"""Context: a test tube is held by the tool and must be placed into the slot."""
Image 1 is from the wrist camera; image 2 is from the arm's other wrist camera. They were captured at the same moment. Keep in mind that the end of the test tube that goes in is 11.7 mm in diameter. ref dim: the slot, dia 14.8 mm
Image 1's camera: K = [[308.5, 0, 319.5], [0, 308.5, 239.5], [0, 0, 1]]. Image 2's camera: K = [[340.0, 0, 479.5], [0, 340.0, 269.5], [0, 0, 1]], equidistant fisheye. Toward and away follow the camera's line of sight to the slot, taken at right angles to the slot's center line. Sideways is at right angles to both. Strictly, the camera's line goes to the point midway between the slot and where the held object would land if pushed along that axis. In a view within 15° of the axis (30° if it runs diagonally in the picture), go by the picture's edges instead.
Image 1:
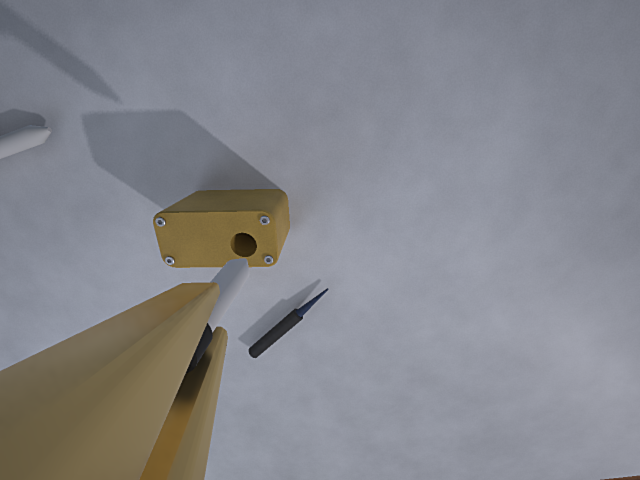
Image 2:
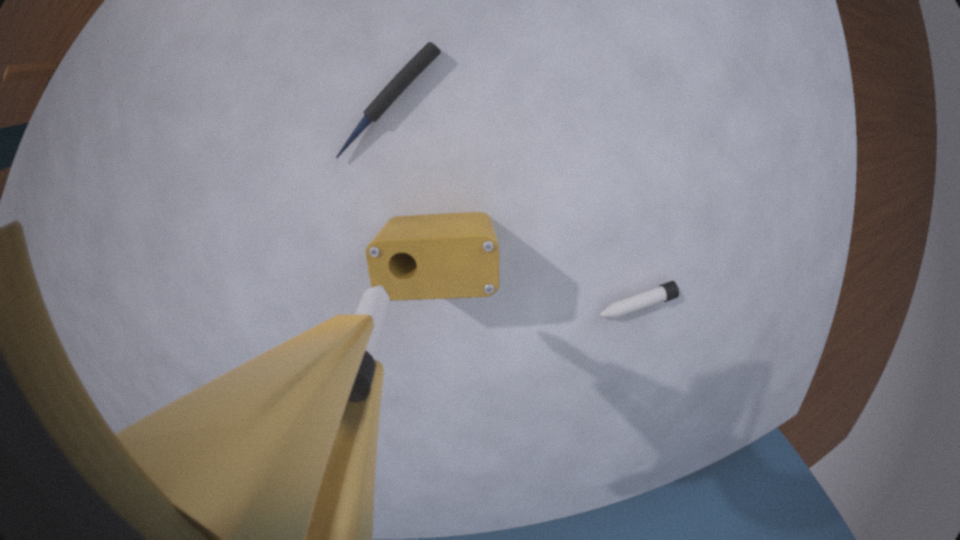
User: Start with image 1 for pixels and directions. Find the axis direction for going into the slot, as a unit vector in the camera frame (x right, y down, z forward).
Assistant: [0.04, -0.38, 0.92]
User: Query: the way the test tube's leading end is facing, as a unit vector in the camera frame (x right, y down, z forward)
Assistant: [0.10, -0.37, 0.92]
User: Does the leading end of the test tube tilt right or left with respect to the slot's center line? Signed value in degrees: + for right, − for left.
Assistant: 3
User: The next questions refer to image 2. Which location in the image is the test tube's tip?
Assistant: [380, 288]
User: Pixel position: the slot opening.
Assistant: [402, 265]
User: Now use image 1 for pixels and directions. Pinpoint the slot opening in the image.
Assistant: [243, 245]
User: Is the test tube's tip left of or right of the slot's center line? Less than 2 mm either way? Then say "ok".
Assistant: Right
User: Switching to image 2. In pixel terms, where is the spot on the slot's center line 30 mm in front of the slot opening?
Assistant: [391, 292]
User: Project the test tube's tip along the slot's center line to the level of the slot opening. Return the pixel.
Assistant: [390, 269]
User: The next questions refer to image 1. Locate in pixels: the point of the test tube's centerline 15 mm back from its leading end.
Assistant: [233, 275]
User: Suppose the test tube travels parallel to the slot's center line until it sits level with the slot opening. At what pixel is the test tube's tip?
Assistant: [255, 242]
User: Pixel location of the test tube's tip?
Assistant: [244, 260]
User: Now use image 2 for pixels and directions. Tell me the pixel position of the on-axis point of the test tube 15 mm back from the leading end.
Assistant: [374, 304]
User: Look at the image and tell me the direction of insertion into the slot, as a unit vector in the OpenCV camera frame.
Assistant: [-0.04, -0.39, 0.92]
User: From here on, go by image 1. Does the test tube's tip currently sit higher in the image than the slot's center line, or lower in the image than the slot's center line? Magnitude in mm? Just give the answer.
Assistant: 1.5 mm higher
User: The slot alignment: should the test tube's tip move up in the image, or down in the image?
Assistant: Down
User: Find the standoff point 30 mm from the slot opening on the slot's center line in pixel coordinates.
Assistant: [226, 270]
